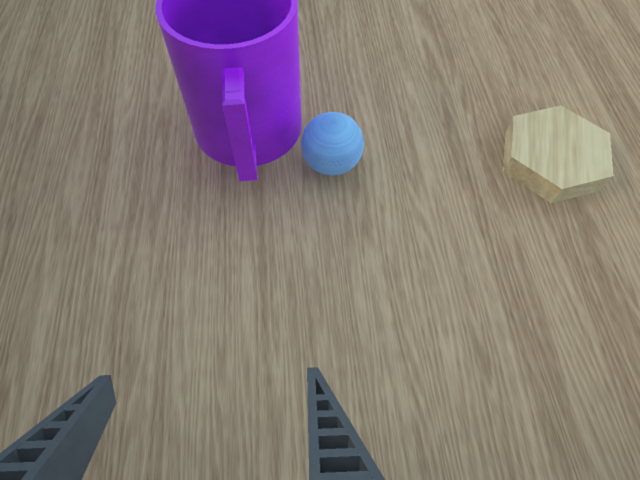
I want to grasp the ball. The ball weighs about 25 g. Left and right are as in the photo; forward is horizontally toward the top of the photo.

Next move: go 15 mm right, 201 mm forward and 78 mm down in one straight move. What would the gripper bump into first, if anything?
The ball
